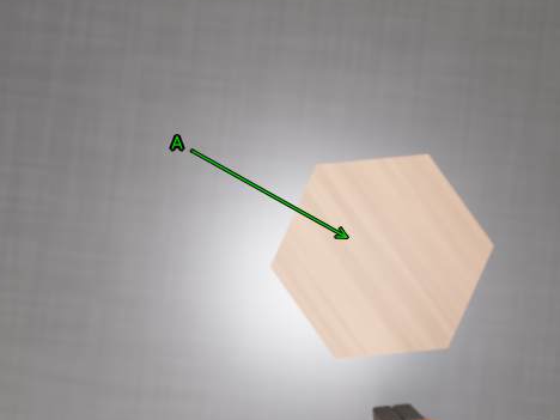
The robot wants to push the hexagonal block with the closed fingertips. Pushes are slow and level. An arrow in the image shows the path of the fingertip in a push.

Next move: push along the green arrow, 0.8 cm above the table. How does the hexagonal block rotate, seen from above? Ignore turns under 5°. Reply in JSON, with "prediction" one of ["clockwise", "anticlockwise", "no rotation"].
{"prediction": "no rotation"}
